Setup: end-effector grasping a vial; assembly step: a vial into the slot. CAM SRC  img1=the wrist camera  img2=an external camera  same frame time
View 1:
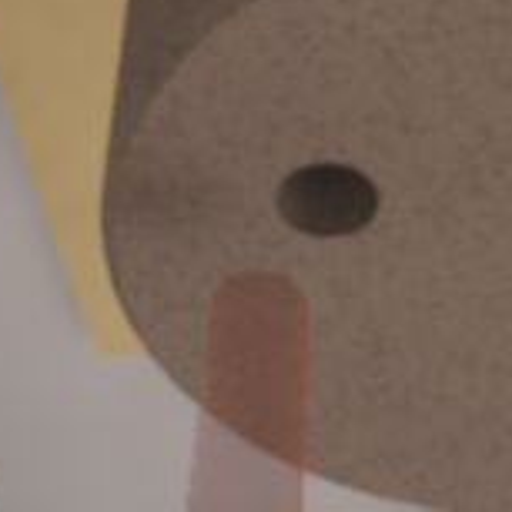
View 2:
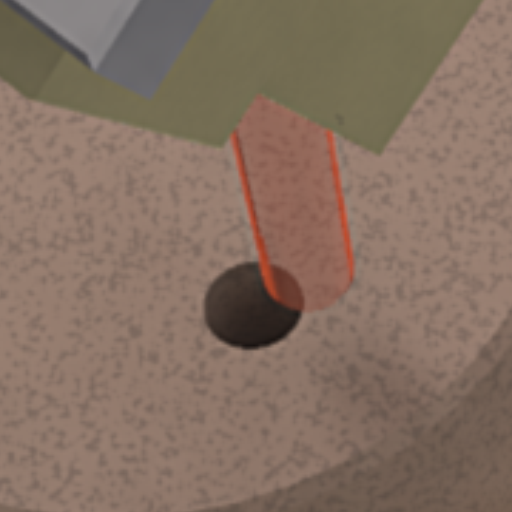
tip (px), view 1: (261, 300)
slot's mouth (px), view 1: (326, 201)
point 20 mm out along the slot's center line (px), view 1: (342, 408)
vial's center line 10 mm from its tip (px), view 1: (252, 406)
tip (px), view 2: (309, 273)
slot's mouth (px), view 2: (253, 305)
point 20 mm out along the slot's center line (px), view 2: (221, 189)
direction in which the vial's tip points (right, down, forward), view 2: [0.01, 0.32, 0.95]
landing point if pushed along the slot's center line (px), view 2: (320, 321)
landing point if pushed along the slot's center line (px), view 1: (260, 220)
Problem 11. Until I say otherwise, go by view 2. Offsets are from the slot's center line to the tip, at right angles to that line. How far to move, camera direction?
3.4 mm away from the camera.
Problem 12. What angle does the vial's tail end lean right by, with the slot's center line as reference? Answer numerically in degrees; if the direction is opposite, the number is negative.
1
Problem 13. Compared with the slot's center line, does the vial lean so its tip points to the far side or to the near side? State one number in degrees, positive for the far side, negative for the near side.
5
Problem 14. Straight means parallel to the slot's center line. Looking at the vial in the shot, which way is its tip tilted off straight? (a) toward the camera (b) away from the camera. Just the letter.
b
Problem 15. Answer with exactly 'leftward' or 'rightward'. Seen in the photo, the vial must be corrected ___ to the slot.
leftward
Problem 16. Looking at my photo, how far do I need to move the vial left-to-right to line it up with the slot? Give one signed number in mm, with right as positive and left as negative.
-5.8 mm
